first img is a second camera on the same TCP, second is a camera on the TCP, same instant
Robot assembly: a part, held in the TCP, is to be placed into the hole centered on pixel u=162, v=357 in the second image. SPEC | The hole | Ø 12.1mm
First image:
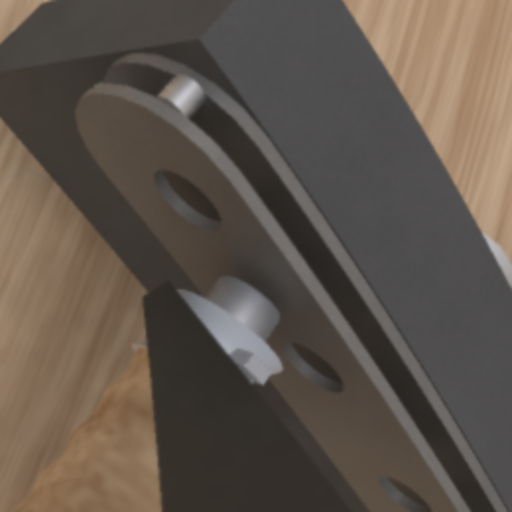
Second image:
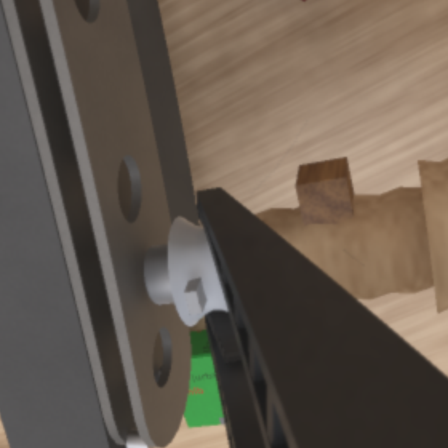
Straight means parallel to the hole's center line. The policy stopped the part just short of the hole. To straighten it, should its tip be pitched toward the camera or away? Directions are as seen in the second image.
Its tip should be pitched toward the camera.
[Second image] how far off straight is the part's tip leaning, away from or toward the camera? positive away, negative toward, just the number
+1.6°
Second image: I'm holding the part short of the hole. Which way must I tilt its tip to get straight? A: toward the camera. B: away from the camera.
A
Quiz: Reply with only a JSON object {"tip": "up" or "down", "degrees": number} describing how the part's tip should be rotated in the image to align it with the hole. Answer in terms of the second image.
{"tip": "up", "degrees": 5.8}
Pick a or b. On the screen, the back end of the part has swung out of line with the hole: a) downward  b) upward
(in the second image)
b
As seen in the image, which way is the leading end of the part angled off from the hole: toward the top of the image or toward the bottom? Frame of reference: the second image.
bottom
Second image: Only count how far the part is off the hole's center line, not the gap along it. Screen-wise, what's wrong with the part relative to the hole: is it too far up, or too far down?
It's too far up on the screen.
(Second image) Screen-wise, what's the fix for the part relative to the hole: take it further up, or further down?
Take it further down on the screen.
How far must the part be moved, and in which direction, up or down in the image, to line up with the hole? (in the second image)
16 mm down
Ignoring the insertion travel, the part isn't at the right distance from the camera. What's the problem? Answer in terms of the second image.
It's too close to the camera.
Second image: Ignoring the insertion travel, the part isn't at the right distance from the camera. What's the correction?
Move it farther from the camera.
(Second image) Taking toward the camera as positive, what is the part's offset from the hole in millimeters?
10 mm
